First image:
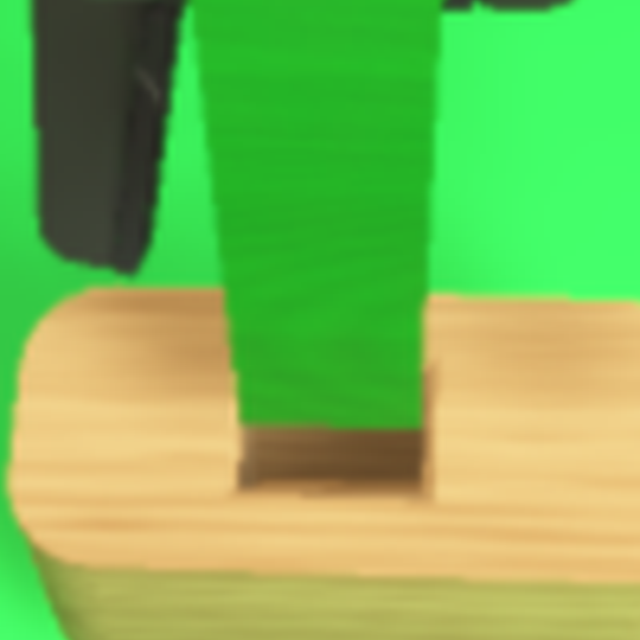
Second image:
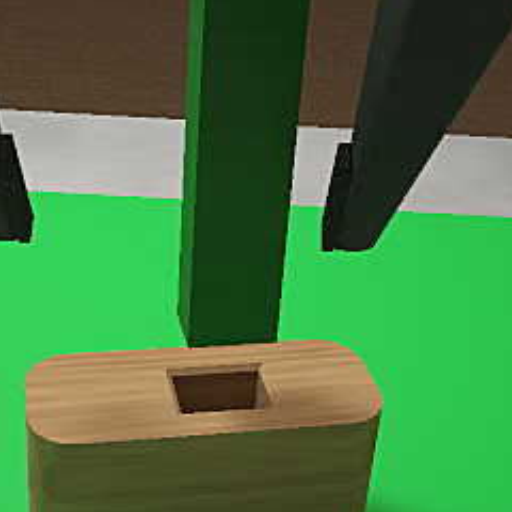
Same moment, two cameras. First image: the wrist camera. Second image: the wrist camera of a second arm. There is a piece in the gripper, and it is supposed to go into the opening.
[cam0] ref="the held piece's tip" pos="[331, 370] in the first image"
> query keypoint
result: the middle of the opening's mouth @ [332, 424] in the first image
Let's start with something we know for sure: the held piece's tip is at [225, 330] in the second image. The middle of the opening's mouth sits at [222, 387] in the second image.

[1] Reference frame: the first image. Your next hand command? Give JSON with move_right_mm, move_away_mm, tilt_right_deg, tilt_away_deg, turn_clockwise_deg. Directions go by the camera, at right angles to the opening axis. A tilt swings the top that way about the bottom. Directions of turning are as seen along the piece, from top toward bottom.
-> {"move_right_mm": -0.2, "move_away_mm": -0.2, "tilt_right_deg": 0, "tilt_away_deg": 0, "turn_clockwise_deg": 0}
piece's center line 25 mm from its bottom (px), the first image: [328, 234]
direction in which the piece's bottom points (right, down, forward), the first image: [-0.01, 0.50, 0.87]
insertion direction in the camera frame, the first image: [0.00, 0.50, 0.87]
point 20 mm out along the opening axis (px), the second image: [230, 280]
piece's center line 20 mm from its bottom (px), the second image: [233, 216]
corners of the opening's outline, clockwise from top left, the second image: [171, 371], [259, 365], [274, 403], [182, 410]
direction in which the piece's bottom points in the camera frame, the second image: [-0.05, 0.89, 0.46]
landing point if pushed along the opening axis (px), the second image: [221, 388]
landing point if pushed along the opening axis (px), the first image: [334, 421]

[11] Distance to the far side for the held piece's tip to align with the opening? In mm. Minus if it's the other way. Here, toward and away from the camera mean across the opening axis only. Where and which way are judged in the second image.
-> 0.2
